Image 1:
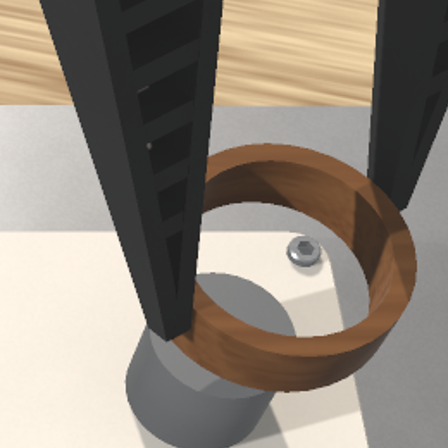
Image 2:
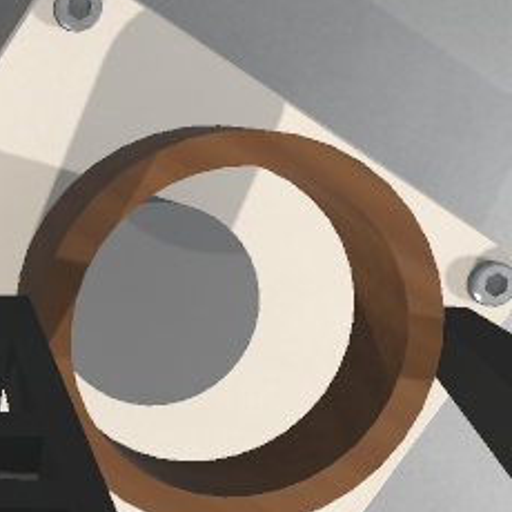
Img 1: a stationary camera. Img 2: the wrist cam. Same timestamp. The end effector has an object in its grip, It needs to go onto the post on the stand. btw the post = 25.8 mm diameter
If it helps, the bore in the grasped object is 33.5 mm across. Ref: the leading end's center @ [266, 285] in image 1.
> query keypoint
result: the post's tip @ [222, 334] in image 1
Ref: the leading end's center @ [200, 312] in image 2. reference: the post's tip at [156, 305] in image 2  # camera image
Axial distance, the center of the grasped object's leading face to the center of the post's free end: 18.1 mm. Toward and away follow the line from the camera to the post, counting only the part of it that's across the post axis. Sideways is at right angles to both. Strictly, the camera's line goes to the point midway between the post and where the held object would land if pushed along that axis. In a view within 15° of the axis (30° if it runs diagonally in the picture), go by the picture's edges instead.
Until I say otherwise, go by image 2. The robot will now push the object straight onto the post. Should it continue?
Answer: Yes. It's lined up and straight, so push it straight on.
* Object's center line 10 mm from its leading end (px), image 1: [284, 251]
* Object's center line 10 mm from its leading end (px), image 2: [234, 332]
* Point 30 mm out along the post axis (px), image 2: [249, 361]
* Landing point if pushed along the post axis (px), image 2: [149, 284]
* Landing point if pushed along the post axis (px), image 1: [236, 342]
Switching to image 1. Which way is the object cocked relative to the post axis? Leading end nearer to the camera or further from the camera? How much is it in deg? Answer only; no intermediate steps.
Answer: 0 degrees
